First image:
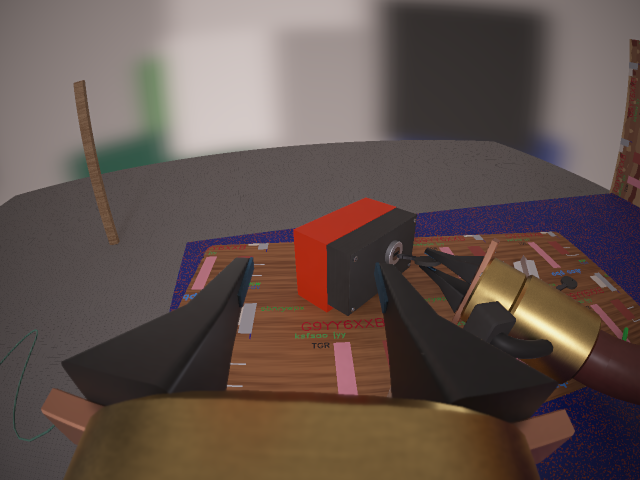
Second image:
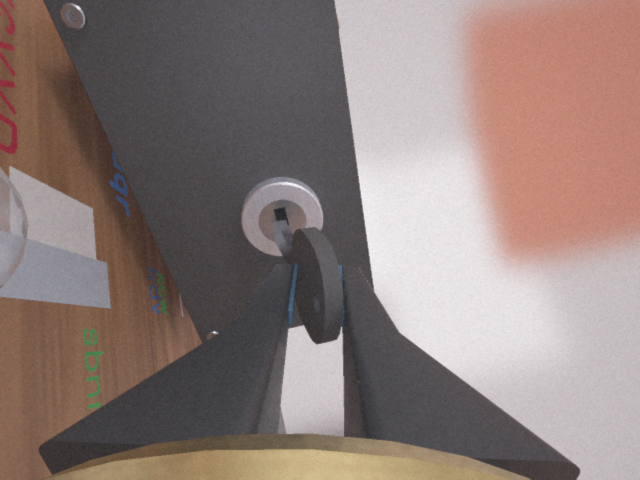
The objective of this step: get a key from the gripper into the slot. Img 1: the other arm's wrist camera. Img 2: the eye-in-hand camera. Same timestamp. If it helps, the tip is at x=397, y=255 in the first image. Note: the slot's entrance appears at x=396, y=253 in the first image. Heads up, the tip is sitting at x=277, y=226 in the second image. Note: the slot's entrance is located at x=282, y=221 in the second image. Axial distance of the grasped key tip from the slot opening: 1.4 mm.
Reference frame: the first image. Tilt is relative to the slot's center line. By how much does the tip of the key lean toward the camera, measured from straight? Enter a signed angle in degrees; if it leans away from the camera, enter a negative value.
-7°
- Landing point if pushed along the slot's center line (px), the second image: x=277, y=224

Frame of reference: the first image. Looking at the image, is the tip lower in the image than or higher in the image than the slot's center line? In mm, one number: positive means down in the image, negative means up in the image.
1.3

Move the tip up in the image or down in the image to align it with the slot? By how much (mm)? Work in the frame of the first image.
Up, 1.3 mm

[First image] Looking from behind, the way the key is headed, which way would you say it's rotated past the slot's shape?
Clockwise.

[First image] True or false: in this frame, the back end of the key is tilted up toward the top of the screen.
True

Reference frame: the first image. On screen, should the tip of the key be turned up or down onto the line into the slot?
up
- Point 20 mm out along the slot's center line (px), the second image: x=285, y=254
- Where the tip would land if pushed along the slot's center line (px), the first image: x=396, y=255
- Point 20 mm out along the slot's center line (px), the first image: x=413, y=260
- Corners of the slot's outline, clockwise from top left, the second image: x=273, y=209, x=284, y=206, x=291, y=233, x=280, y=236
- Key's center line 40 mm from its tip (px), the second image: x=322, y=297

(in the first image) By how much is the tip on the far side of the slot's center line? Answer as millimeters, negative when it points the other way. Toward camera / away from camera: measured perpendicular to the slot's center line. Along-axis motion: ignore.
1.2

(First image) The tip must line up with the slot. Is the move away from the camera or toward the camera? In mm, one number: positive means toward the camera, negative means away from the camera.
1.2
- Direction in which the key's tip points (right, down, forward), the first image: [-0.68, -0.12, 0.72]
